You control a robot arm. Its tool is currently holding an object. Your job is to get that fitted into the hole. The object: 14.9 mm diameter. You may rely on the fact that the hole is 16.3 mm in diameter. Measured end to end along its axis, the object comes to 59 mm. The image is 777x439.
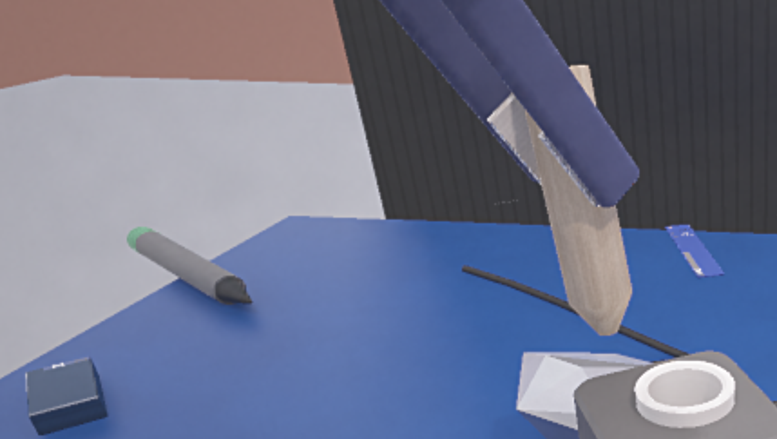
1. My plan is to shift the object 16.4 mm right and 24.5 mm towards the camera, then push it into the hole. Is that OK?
Not yet. Tilt the object's back end 6° right and 8° towards the camera, pivoting on its tip. Then make that move, and guide it straight in.
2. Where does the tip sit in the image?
[608, 332]
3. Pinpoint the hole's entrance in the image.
[685, 384]
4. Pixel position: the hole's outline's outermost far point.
[682, 365]
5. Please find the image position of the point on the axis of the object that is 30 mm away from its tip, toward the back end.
[581, 208]
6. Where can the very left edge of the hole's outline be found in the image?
[647, 387]
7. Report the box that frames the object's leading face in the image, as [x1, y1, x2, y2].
[598, 328, 617, 335]
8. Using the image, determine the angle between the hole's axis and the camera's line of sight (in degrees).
59°
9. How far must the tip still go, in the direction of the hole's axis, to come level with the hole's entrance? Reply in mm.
1.3 mm
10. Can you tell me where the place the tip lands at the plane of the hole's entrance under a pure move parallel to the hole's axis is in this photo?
[608, 337]
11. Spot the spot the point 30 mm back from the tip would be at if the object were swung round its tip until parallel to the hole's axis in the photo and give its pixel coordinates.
[596, 211]
